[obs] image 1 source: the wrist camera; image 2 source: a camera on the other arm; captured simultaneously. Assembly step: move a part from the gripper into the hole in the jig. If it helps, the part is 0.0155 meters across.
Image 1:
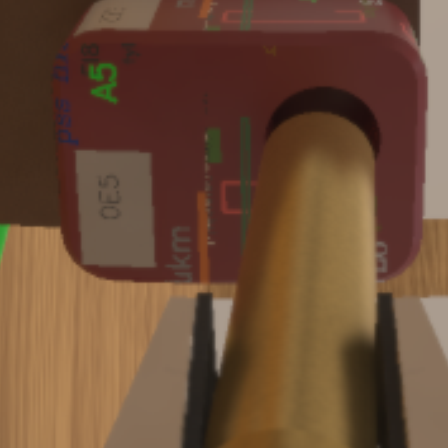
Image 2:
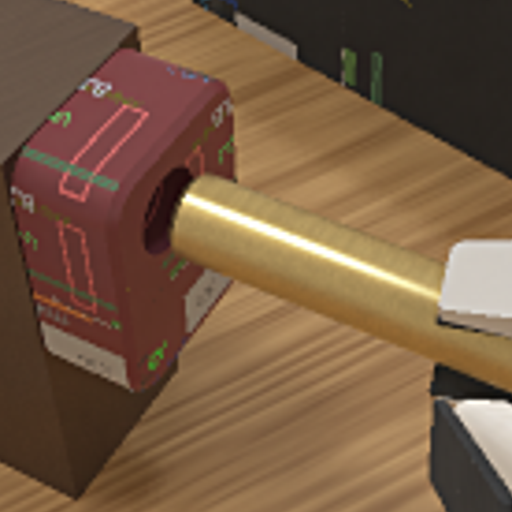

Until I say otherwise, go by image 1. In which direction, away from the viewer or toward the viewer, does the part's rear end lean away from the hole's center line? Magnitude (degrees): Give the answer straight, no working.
Away, 2 degrees

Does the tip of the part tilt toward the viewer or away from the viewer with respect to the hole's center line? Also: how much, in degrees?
Toward, 2 degrees

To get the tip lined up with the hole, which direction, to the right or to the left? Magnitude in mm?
Right, 0.7 mm

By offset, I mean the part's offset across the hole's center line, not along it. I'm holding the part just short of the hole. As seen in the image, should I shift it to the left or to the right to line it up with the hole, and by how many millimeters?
To the right, 0.7 mm

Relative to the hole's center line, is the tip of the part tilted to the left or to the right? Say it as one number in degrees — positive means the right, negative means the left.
3

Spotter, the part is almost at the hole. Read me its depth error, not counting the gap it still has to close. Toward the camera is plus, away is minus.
-1.6 mm

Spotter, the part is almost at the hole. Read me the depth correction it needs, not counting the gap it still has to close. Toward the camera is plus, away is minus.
+1.6 mm
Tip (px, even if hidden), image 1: (318, 159)
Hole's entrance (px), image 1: (322, 141)
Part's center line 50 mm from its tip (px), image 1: (299, 367)
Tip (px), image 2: (186, 212)
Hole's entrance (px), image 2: (168, 210)
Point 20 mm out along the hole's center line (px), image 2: (268, 250)
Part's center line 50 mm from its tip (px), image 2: (455, 318)
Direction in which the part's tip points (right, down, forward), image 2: [-0.88, -0.36, 0.32]
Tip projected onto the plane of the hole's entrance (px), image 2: (173, 207)
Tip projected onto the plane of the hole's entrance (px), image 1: (318, 152)

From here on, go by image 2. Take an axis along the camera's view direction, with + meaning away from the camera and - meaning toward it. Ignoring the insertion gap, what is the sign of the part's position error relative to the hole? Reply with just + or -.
+

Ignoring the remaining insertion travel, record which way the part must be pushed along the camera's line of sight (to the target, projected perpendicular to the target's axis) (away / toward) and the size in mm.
Toward, 1.6 mm
